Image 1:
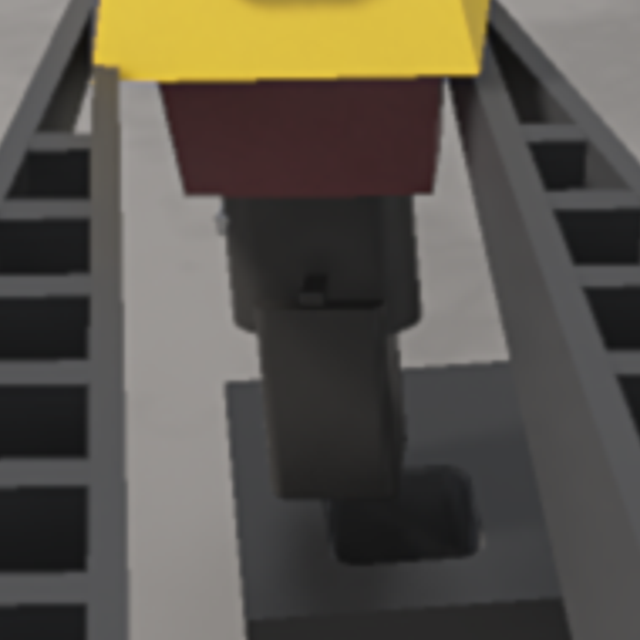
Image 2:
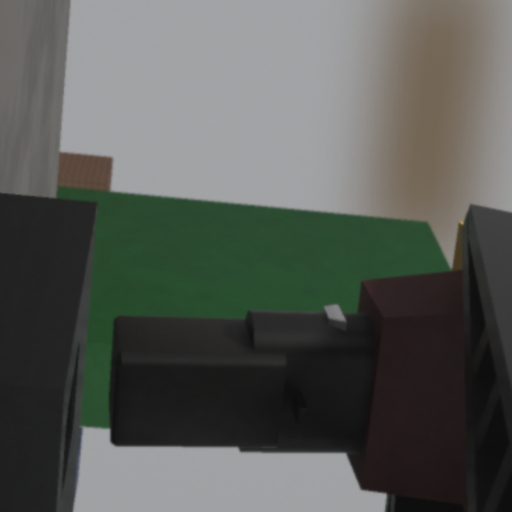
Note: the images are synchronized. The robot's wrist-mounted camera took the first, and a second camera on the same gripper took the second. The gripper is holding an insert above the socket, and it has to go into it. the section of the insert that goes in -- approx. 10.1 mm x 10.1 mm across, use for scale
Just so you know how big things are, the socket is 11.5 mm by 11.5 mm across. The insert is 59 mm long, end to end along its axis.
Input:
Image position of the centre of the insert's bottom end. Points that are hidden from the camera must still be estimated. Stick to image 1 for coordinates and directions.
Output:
x=340, y=468
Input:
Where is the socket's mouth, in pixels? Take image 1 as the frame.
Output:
x=401, y=513
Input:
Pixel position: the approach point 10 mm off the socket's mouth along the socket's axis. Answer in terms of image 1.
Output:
x=394, y=405
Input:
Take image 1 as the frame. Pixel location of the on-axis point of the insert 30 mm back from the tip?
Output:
x=309, y=118
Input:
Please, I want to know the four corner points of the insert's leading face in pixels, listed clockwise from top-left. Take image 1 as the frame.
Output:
x=288, y=437, x=405, y=438, x=395, y=502, x=273, y=499
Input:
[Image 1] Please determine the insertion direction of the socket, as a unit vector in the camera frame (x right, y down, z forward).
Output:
[0.09, 0.95, 0.30]
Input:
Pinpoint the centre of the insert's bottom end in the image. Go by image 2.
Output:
x=112, y=379
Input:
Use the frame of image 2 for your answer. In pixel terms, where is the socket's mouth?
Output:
x=70, y=419
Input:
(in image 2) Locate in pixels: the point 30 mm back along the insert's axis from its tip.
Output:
x=403, y=384
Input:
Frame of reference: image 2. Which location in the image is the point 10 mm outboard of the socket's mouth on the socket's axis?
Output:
x=170, y=427
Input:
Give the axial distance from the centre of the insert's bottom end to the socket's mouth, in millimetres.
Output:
4 mm
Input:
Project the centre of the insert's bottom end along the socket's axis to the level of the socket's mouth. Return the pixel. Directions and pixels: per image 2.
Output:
x=74, y=376
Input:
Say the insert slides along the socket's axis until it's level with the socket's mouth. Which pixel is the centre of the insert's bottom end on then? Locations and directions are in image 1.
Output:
x=343, y=508
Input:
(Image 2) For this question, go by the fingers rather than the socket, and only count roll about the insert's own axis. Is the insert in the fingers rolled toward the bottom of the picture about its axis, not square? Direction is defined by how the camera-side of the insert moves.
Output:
No
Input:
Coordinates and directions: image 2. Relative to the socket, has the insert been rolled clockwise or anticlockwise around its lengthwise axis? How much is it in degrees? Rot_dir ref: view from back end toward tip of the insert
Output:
Clockwise, 11 degrees
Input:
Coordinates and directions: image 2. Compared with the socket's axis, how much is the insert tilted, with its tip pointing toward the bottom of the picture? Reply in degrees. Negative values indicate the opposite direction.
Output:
4
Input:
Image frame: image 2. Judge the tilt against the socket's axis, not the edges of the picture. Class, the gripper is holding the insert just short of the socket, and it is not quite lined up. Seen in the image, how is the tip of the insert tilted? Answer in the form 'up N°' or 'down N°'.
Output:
down 4°
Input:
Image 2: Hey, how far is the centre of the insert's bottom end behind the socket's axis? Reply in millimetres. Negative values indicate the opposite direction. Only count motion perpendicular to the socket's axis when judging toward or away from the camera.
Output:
-2
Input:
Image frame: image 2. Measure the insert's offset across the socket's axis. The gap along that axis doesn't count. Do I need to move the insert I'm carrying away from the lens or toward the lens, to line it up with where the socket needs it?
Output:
I need to move it away from the lens.
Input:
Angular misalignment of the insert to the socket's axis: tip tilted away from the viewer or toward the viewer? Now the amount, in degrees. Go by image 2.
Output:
Toward, 3 degrees
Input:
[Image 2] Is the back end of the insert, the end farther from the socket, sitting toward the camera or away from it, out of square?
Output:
Away from it
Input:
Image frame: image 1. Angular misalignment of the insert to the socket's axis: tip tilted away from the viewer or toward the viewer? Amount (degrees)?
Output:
Toward, 5 degrees
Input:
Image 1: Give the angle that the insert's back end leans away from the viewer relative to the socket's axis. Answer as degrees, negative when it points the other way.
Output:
5
